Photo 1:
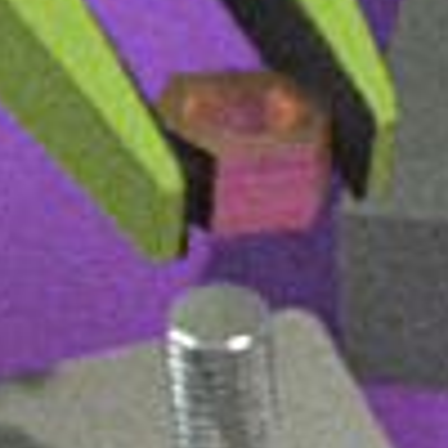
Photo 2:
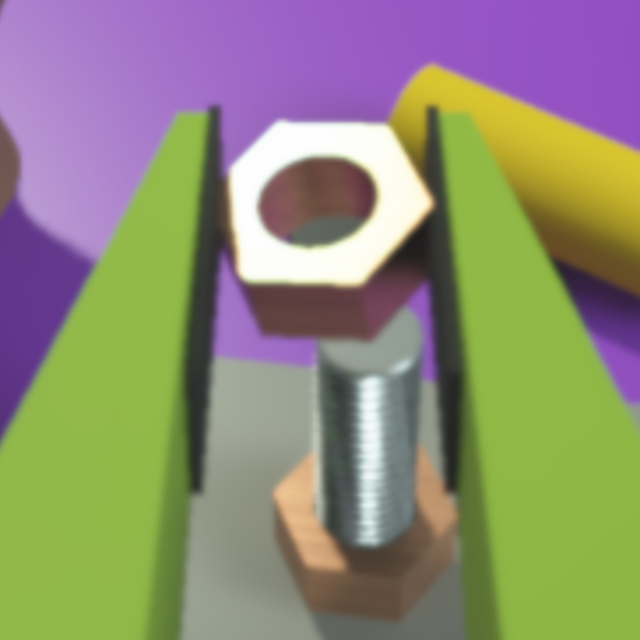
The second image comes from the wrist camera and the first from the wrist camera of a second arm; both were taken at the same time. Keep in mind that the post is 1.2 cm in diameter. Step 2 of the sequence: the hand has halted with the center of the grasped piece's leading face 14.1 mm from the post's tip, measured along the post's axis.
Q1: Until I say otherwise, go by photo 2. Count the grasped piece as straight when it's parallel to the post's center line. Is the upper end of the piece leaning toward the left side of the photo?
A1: Yes
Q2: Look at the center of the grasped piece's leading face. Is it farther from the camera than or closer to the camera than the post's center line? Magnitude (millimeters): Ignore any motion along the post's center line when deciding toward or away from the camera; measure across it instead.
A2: 2.5 mm closer
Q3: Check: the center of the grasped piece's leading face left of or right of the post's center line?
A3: left
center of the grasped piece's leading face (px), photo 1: (235, 189)
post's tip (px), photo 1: (218, 314)
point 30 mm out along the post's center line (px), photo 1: (203, 91)
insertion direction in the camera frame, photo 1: [0.08, 0.87, 0.49]
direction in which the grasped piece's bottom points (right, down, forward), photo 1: [-0.03, 0.92, 0.40]
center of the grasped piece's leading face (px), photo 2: (331, 263)
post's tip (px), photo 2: (369, 332)
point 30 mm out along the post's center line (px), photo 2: (375, 136)
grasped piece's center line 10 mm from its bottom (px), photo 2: (317, 201)
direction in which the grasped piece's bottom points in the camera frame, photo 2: [0.14, 0.63, 0.76]
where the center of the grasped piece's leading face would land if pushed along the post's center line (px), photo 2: (331, 350)
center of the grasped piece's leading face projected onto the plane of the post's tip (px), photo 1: (241, 291)
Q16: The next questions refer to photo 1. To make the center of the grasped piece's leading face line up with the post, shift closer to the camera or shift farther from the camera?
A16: closer
